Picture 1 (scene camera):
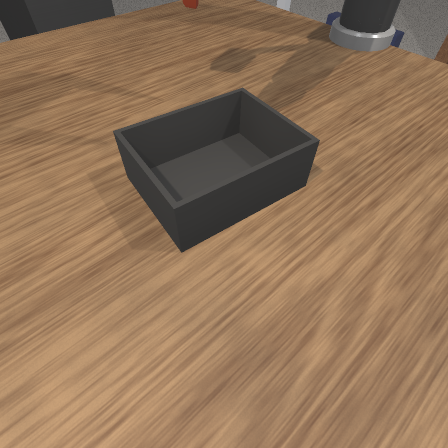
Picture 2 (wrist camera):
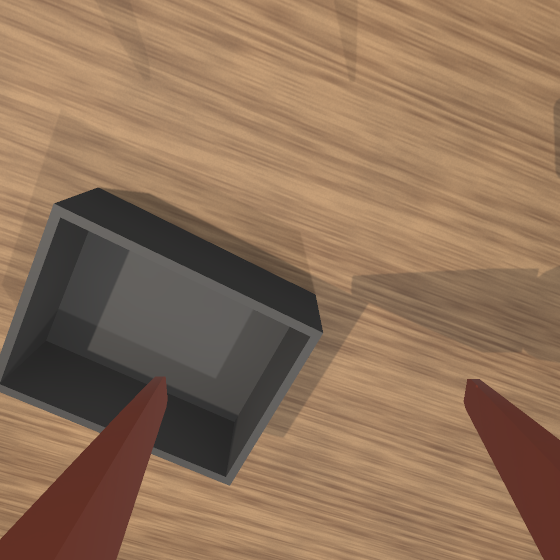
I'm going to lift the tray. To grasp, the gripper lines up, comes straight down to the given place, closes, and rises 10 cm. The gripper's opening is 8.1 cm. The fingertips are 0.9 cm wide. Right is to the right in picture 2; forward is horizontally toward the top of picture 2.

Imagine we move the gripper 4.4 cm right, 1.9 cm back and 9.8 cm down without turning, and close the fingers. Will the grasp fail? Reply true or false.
true
